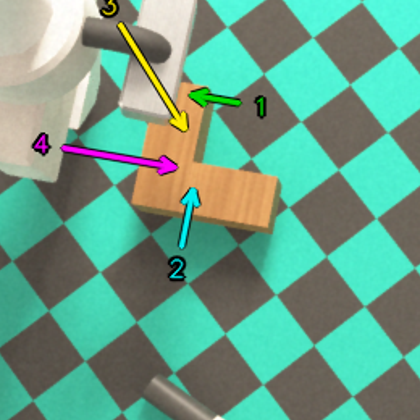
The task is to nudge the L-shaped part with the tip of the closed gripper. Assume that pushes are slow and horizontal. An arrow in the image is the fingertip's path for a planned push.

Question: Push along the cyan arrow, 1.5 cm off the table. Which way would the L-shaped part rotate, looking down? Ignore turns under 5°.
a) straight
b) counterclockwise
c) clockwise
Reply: a
